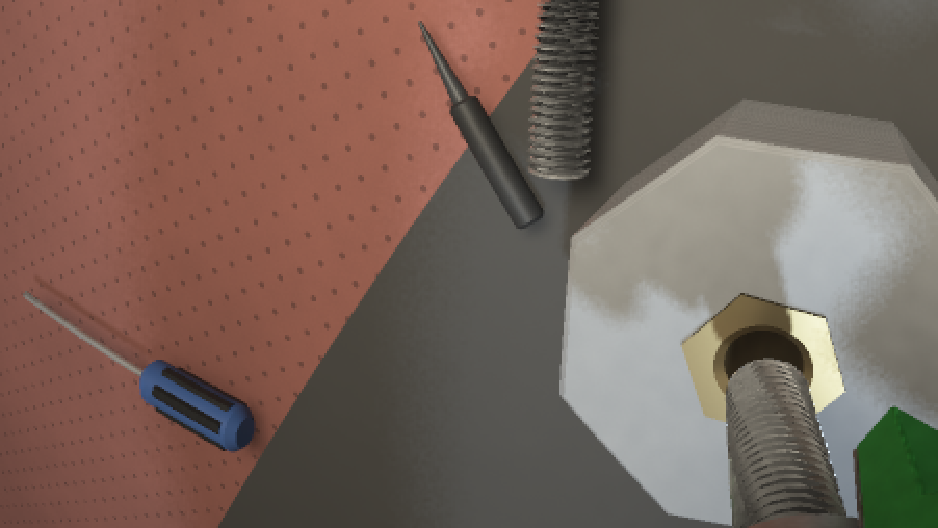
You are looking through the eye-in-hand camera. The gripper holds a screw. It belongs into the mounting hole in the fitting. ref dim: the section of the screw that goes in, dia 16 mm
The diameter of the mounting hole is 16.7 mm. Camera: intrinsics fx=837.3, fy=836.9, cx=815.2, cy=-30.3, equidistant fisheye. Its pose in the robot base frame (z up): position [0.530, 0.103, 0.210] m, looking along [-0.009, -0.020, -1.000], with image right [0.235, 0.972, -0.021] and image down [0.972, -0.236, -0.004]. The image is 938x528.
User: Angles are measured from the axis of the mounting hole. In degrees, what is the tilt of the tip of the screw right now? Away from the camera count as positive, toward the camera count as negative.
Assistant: +4.9°
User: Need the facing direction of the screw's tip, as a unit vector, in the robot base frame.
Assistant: [0.03, -0.16, -0.99]
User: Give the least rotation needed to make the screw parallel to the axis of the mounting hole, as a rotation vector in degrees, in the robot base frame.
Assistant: [9, 1, 0]
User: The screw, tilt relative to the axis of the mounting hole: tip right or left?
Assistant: Left
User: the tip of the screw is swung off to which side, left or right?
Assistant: left
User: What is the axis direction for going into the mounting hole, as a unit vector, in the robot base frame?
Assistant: [0.00, 0.00, -1.00]
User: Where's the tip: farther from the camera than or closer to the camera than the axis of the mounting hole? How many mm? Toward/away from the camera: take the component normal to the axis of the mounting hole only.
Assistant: Closer, 3.7 mm
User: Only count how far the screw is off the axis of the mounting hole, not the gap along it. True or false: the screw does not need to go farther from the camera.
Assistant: False
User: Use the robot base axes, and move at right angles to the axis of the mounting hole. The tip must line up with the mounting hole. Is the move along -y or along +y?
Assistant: -y
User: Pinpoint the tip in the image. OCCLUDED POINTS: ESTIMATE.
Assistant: [767, 394]
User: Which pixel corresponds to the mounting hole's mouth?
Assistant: [763, 369]
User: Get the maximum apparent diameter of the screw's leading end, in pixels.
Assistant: 78 px
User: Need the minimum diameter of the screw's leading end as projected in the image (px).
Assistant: 67 px
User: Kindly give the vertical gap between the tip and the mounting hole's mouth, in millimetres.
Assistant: 17.0 mm
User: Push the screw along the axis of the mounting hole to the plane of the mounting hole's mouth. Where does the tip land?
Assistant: [773, 355]
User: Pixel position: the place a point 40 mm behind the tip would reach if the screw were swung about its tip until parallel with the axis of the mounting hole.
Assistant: [746, 520]
